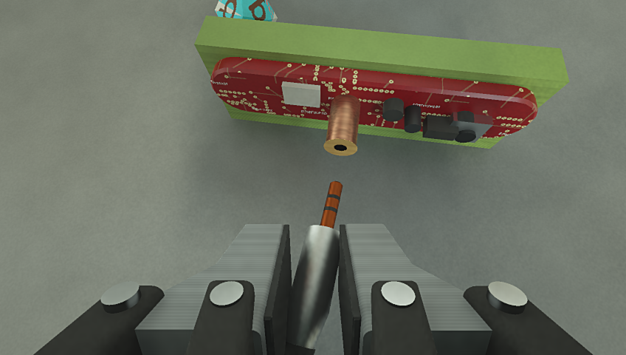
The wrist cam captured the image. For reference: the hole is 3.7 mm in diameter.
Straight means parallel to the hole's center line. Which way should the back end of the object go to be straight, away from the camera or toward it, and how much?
Away from the camera, 7 degrees.
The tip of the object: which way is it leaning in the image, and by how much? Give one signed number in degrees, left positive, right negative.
-5°
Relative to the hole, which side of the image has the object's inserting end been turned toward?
Right
